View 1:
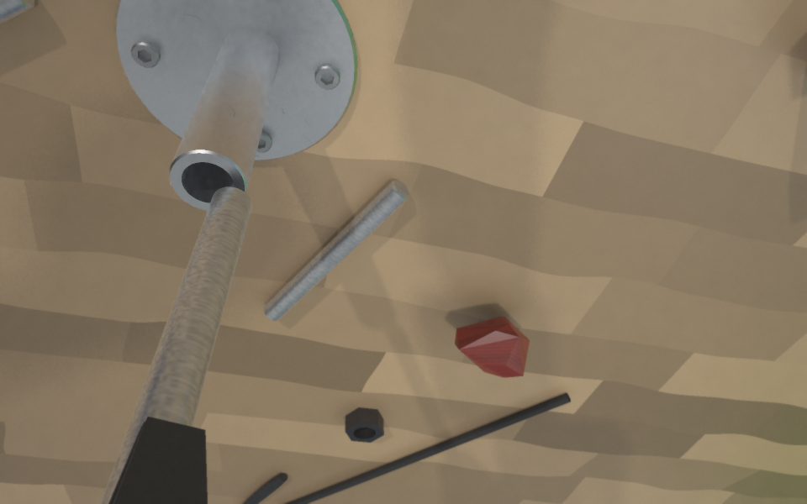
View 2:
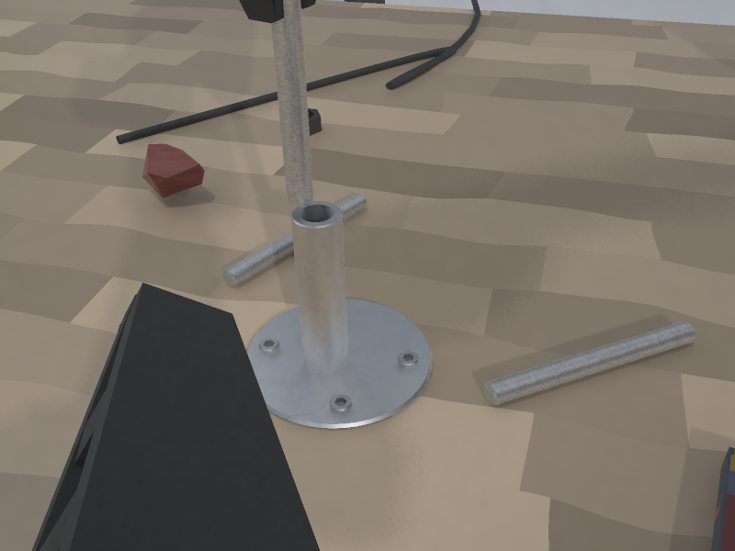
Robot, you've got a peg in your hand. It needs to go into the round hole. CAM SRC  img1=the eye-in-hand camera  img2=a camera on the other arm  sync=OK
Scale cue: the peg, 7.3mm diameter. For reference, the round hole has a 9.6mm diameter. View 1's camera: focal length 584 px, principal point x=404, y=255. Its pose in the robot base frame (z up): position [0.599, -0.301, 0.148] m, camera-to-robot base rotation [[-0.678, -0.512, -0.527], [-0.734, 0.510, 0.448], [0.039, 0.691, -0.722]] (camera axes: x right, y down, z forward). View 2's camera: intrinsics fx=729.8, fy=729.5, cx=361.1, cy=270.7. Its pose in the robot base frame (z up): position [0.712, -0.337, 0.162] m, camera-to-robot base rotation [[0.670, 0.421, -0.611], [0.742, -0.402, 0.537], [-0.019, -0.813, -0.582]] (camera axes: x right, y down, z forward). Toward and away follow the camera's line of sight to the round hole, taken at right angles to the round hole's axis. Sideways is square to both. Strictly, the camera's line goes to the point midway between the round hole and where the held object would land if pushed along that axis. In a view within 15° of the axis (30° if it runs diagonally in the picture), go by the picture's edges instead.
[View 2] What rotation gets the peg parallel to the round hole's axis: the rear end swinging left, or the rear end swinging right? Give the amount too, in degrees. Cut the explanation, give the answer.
left, 0.1°
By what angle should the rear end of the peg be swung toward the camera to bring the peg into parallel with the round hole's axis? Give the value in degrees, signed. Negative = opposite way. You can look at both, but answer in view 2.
-2.6
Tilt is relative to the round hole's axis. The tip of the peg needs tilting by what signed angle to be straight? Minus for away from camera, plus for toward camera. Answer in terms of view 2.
+2.6°
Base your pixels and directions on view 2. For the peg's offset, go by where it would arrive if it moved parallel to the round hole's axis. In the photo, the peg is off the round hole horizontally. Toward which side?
The left side
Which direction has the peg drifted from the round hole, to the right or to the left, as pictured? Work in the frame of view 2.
It has drifted to the left.
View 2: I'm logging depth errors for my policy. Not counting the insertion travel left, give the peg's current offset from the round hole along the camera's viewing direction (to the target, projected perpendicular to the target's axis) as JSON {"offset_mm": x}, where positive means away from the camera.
{"offset_mm": 3.1}
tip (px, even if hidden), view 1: x=232, y=201
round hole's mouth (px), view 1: x=207, y=183
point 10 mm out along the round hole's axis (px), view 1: x=196, y=217
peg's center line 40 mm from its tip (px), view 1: x=178, y=372
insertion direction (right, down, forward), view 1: [-0.04, -0.69, 0.72]
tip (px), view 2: x=300, y=201
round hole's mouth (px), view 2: x=316, y=213
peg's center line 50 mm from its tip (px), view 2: x=286, y=22
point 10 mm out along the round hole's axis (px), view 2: x=314, y=181
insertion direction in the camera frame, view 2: [0.02, 0.81, 0.58]
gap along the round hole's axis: 2.2 mm
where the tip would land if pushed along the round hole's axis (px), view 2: x=301, y=208
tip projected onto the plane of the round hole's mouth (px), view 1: x=234, y=193
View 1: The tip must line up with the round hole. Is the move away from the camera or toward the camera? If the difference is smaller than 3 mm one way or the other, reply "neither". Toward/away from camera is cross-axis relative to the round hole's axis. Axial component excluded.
neither
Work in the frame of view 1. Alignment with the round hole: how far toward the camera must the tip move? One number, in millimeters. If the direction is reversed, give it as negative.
0.5
